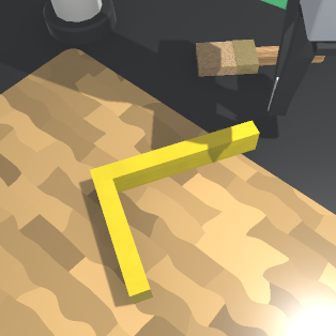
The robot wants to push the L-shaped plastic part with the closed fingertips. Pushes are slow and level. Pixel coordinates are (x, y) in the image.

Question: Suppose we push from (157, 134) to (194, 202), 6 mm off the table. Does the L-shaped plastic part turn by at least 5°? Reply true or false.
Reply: true
